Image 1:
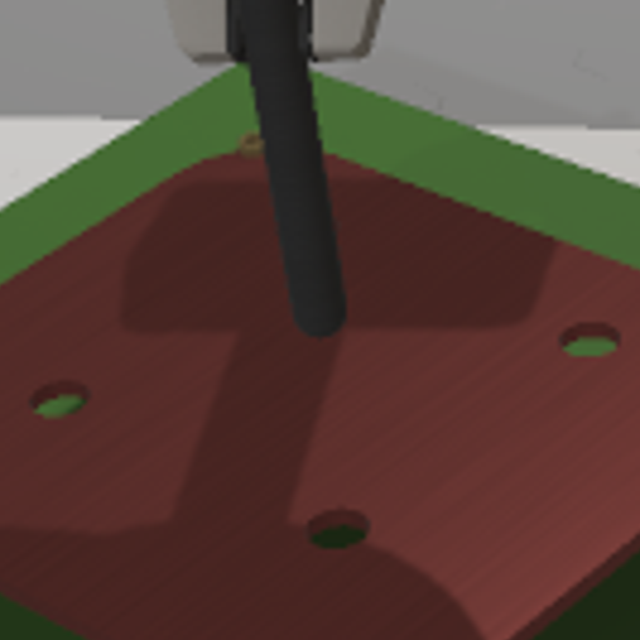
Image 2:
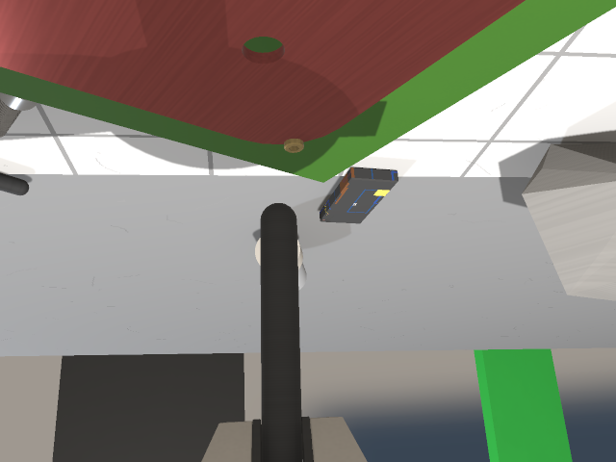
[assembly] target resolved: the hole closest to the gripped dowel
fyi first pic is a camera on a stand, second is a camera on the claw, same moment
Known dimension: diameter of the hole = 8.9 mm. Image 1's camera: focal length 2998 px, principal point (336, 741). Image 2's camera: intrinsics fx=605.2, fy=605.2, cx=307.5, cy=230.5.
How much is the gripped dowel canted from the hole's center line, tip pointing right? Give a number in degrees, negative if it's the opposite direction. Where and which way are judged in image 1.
2
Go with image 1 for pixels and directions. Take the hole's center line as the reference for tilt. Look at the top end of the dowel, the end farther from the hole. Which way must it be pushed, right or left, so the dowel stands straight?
Right
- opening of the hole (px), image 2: (263, 50)
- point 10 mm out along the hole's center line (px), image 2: (264, 91)
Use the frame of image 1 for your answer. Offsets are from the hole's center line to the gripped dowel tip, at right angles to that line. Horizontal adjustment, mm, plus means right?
-1.3 mm
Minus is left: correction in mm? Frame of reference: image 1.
-1.3 mm
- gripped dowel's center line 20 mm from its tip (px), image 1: (301, 201)
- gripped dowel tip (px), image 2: (278, 204)
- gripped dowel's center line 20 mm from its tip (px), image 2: (279, 307)
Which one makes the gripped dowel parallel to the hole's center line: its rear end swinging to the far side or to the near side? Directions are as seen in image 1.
far side
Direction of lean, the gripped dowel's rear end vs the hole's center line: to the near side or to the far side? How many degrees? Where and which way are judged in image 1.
5° to the near side
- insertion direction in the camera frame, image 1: [0.10, 0.75, 0.65]
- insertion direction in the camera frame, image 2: [-0.05, -0.93, 0.35]
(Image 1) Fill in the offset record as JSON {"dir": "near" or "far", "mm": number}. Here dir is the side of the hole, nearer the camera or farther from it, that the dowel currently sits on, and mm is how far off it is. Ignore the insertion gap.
{"dir": "near", "mm": 3.3}
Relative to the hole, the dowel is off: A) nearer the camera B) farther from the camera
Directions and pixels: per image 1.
A
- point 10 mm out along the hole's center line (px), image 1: (329, 468)
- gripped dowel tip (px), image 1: (323, 331)
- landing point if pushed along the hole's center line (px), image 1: (349, 542)
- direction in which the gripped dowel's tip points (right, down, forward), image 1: [0.13, 0.69, 0.71]
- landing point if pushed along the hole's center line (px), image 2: (273, 59)
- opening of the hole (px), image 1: (337, 528)
